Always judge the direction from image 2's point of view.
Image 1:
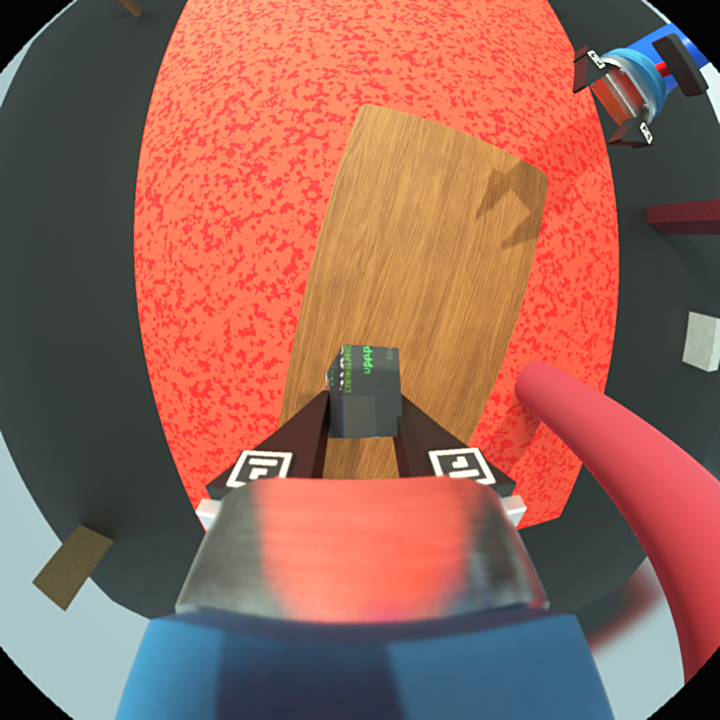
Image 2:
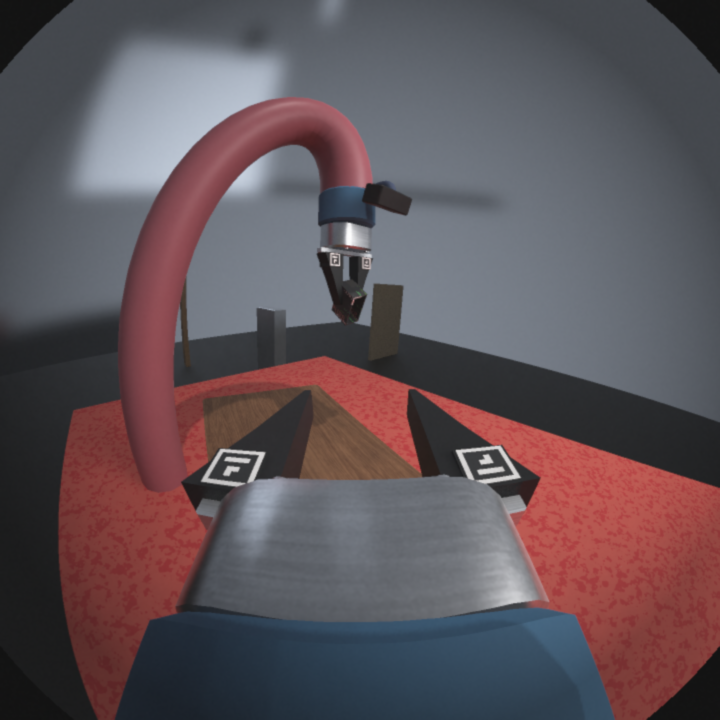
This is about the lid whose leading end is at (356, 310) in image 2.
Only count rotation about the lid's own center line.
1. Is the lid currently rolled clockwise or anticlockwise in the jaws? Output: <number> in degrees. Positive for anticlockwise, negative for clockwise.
14.2
